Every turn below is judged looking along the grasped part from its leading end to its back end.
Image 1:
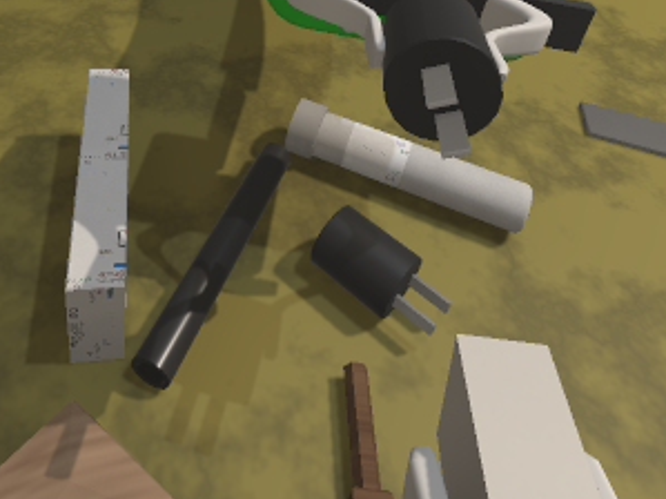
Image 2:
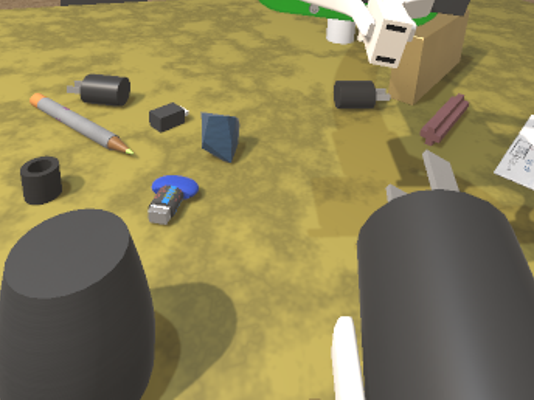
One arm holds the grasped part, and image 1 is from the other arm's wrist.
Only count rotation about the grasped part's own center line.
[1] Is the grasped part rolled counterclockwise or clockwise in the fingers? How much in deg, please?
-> Counterclockwise, 29.8°

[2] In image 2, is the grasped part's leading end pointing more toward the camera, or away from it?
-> Away

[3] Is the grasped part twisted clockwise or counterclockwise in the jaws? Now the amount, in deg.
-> Counterclockwise, 29.8°
